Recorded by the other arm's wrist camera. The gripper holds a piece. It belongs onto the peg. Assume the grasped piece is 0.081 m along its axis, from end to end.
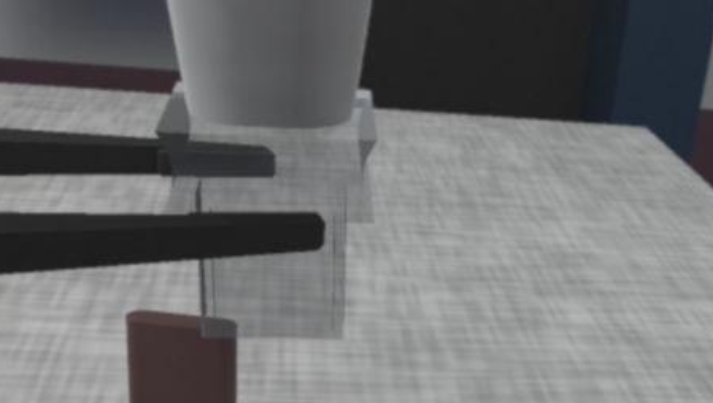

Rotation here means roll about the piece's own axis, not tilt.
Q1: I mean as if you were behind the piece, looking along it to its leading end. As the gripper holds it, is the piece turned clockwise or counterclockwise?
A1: clockwise
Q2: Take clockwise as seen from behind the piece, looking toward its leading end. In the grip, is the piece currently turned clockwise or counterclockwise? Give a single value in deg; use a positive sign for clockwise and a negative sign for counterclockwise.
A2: 13.9
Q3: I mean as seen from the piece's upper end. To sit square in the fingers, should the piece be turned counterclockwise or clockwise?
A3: counterclockwise
